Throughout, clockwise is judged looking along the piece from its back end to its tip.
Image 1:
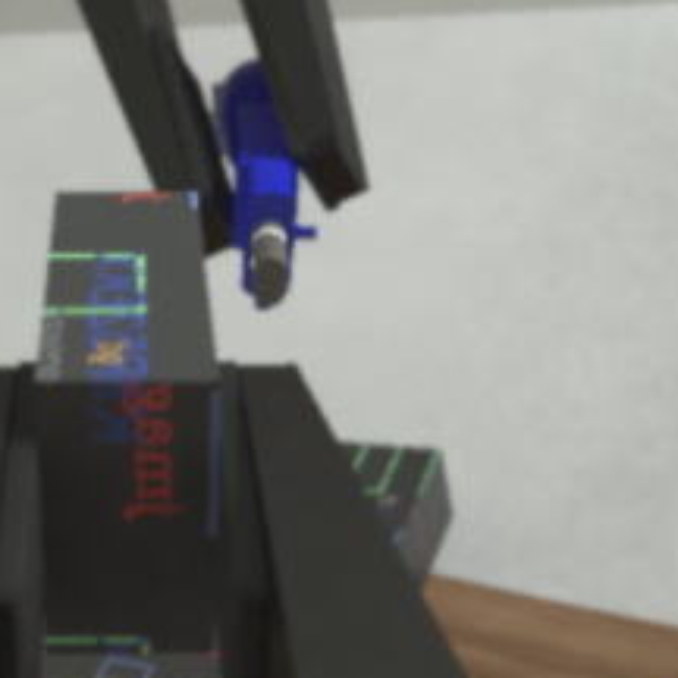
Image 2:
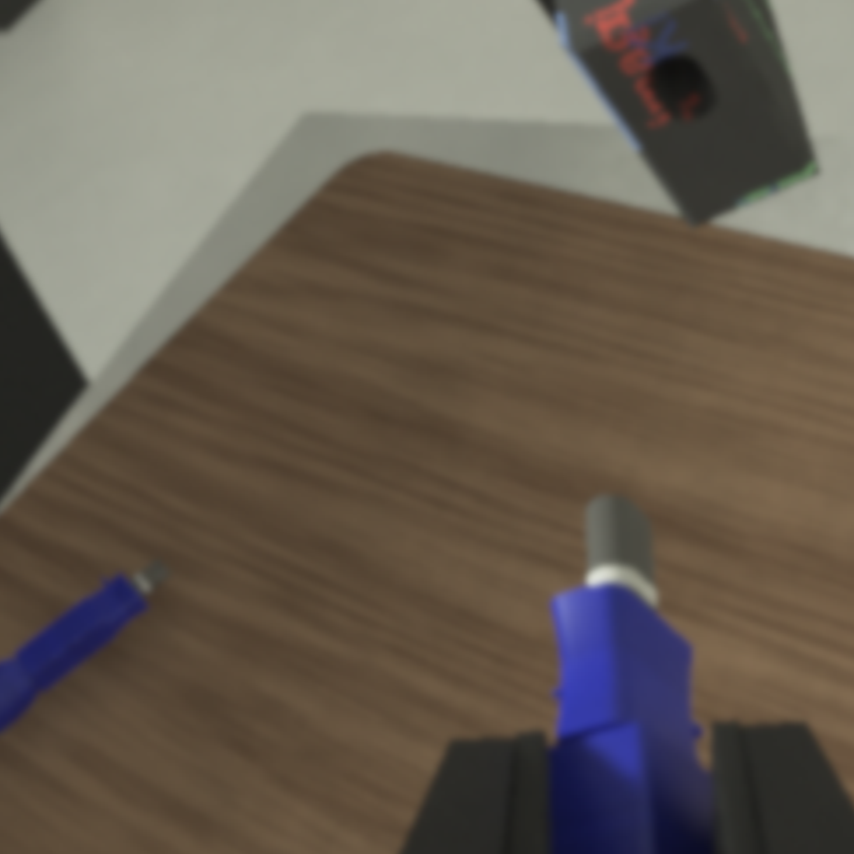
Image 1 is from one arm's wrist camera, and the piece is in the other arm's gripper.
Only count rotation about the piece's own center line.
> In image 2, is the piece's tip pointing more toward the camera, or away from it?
Away
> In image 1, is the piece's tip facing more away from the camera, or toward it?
Toward
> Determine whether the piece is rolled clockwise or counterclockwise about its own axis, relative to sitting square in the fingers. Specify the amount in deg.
Counterclockwise, 27 deg
